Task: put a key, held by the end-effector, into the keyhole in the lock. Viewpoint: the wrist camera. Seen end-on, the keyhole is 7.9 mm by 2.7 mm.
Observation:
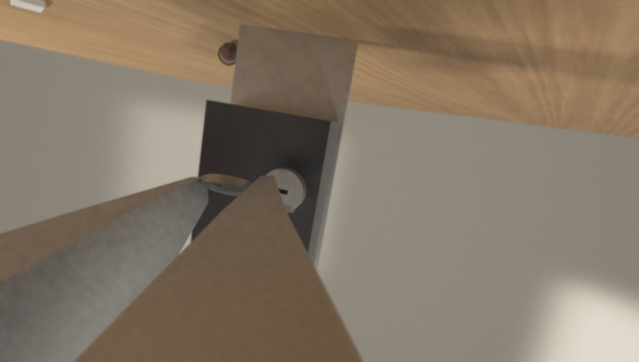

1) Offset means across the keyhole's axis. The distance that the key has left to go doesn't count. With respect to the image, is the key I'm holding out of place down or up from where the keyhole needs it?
down
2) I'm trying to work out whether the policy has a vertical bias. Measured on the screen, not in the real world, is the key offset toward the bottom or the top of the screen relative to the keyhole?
Bottom
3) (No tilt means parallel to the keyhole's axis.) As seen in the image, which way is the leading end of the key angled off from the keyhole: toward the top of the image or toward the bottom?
bottom
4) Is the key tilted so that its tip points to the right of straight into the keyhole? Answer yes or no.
yes
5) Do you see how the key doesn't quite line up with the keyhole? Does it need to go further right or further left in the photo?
It needs to go further left.
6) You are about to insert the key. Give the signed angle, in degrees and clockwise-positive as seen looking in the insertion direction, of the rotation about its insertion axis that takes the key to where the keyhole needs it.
+10°
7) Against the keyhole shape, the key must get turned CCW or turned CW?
CW
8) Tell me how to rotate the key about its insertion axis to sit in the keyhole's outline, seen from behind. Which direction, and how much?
Clockwise, 10 degrees
